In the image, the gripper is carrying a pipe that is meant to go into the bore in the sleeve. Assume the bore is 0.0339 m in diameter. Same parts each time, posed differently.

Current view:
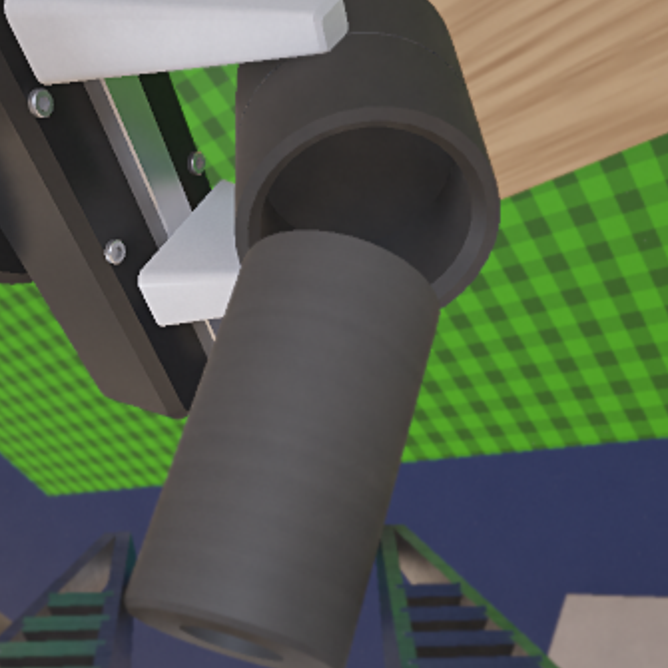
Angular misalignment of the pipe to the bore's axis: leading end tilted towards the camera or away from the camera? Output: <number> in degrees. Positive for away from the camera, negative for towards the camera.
-17.0
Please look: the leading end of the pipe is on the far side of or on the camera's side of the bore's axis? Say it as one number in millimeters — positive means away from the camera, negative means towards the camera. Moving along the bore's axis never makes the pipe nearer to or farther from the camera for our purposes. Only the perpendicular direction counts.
-3
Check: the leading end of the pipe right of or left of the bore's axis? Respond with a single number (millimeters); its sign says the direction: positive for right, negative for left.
-5
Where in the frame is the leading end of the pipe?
(339, 295)
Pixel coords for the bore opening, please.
(366, 234)
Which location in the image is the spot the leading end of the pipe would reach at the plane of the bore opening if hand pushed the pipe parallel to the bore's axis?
(331, 223)

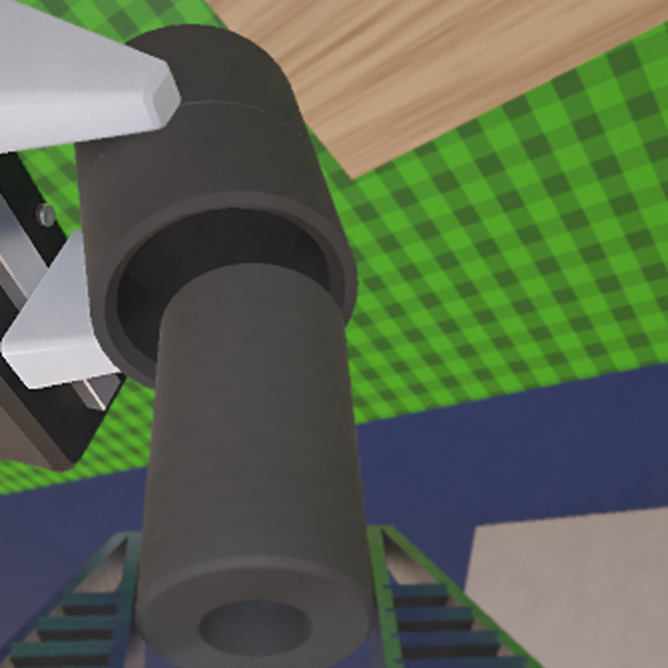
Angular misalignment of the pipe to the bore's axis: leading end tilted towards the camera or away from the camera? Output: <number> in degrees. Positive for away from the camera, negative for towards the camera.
4.1
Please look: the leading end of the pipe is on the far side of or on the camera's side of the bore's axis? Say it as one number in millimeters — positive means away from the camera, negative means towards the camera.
5
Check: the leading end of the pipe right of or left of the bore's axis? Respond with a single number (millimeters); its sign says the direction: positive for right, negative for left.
3
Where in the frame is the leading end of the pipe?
(252, 339)
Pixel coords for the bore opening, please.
(227, 308)
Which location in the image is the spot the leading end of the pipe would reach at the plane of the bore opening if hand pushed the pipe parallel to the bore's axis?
(250, 328)
